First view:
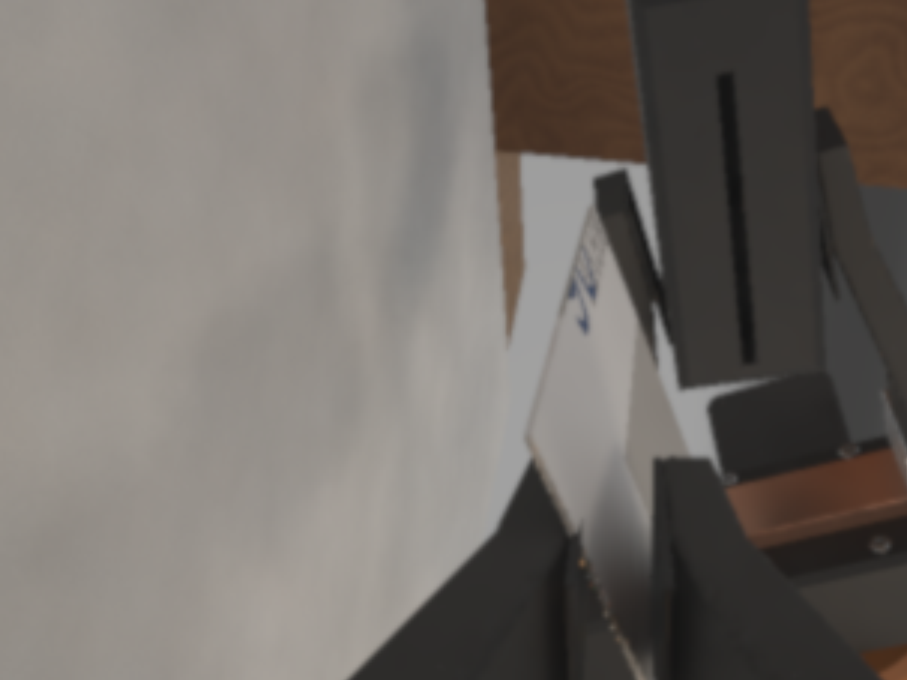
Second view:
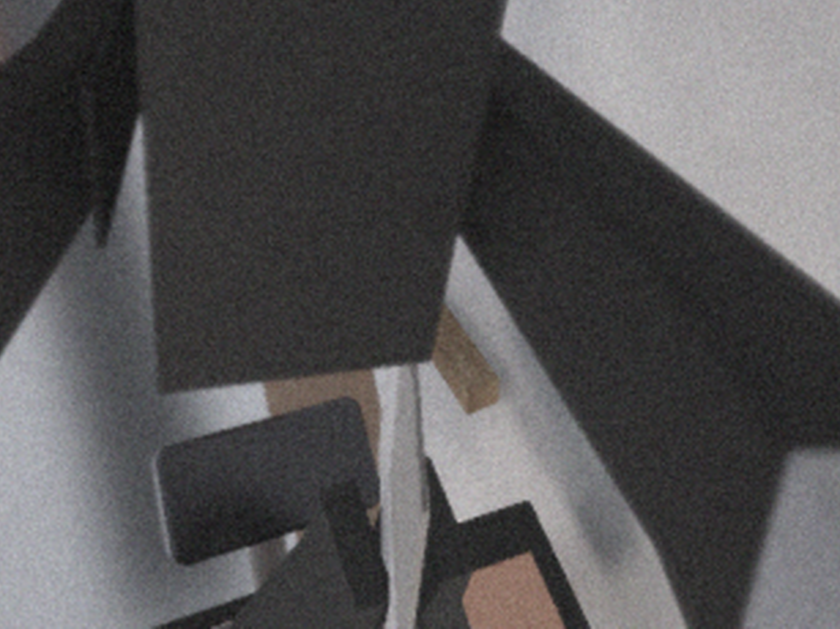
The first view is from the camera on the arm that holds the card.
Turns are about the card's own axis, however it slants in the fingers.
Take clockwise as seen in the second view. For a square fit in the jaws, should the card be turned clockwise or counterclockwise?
counterclockwise
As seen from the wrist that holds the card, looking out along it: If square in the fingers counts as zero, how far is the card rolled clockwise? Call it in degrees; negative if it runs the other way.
-21
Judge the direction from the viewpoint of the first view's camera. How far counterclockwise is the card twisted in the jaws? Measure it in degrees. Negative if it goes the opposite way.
21
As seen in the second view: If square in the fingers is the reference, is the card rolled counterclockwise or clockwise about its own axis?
clockwise
